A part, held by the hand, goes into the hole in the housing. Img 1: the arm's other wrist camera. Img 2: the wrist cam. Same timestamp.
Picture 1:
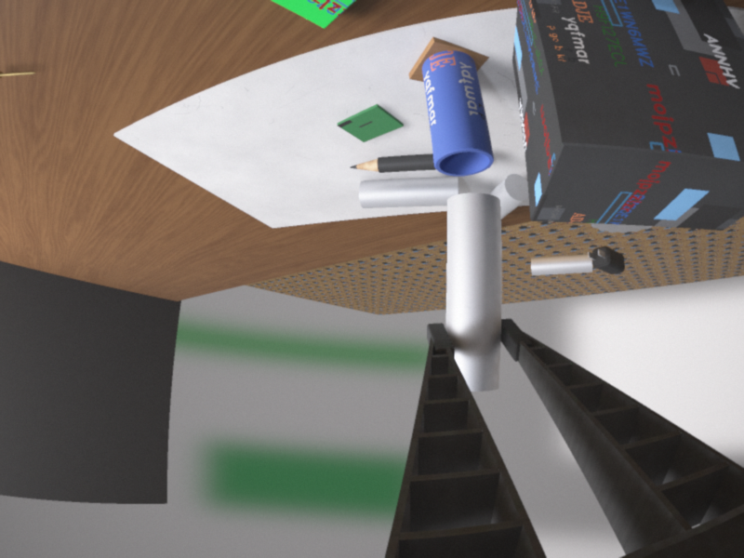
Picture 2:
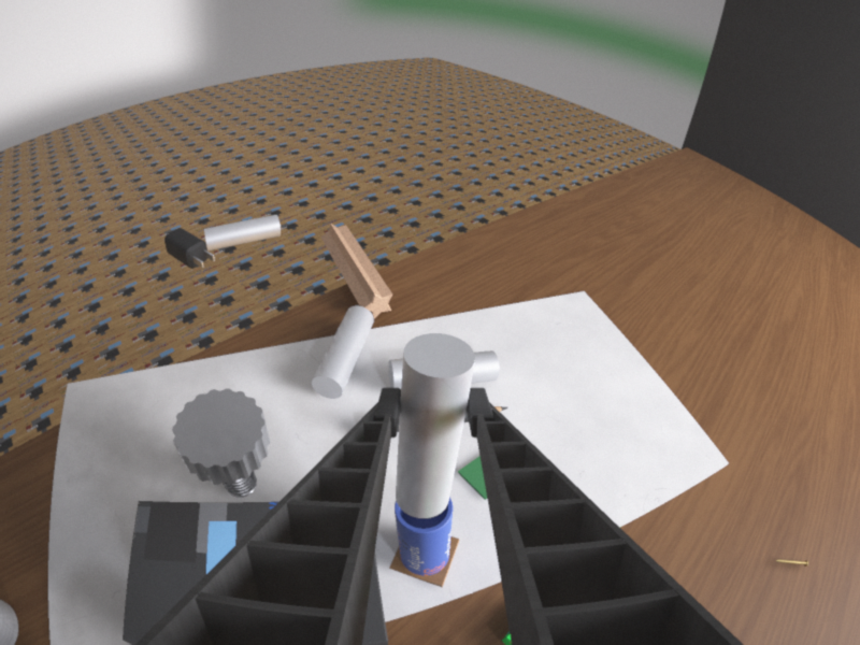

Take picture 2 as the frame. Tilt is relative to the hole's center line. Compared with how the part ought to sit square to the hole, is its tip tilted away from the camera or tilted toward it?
Toward it
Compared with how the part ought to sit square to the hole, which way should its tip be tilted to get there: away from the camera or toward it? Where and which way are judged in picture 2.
Away from the camera
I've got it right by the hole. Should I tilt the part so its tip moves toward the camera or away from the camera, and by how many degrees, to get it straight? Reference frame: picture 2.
Tip away from the camera, 4.9°
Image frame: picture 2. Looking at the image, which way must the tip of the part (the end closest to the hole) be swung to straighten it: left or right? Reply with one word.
right
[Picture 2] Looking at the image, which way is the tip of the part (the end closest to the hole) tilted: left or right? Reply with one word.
left
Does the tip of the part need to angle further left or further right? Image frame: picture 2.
Further right
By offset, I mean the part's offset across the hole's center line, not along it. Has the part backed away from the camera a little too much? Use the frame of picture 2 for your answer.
No
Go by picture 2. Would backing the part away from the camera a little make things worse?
No
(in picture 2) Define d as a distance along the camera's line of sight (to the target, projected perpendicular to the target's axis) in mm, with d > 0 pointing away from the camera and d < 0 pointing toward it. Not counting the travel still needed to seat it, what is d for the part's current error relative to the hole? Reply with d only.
-5.6
